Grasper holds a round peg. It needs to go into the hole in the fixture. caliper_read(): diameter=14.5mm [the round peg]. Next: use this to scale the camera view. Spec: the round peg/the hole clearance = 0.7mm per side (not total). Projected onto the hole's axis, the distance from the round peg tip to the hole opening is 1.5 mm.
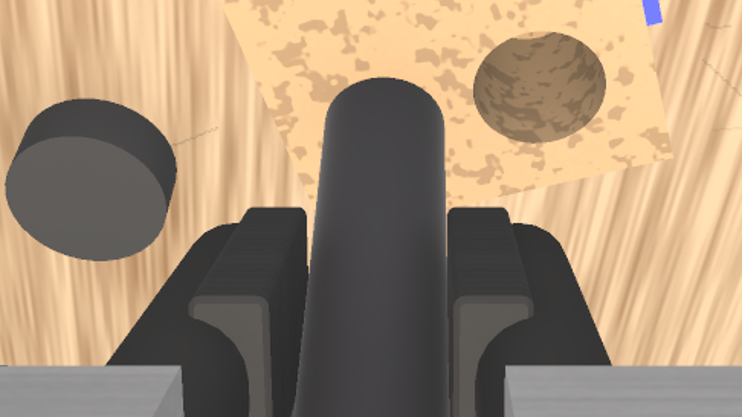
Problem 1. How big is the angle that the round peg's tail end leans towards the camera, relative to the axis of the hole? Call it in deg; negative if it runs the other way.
-1
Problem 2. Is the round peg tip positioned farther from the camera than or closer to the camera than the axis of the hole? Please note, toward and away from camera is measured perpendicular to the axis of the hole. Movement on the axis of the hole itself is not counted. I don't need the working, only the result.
Farther
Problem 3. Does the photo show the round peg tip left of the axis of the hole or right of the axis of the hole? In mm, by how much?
19 mm left
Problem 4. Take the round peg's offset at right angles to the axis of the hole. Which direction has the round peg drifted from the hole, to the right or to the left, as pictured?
It has drifted to the left.
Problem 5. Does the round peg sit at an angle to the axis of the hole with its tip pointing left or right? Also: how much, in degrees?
0 deg
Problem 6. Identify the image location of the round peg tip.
(384, 127)
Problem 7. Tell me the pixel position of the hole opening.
(539, 89)
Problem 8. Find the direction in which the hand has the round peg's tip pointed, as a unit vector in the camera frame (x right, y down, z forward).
[0.00, -0.67, 0.75]
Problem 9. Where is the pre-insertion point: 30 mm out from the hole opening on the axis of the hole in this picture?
(559, 253)
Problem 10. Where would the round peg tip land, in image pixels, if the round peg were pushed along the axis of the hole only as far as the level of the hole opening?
(385, 119)
